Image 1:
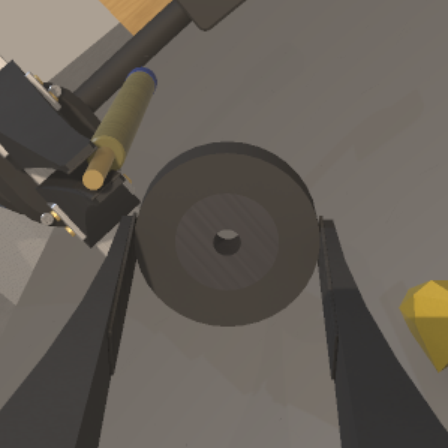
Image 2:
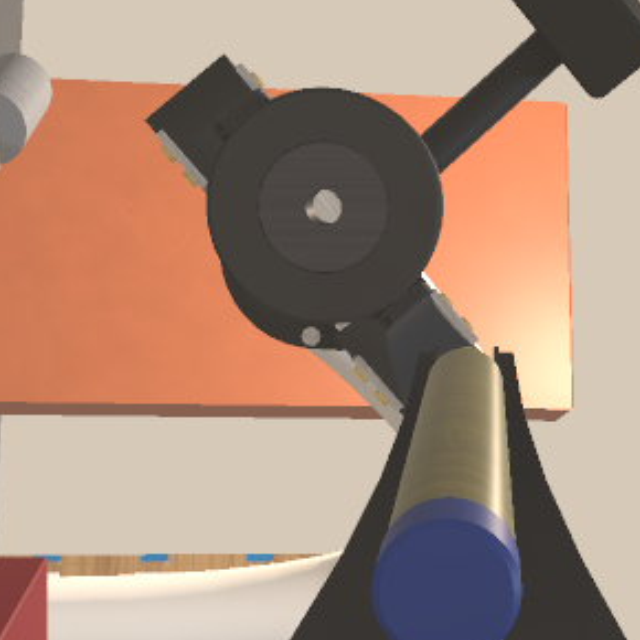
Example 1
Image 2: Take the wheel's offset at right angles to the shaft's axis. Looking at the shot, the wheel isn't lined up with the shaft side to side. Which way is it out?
Left
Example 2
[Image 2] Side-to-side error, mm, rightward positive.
-24.5 mm
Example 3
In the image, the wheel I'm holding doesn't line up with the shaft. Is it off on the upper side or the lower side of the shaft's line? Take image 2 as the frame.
upper
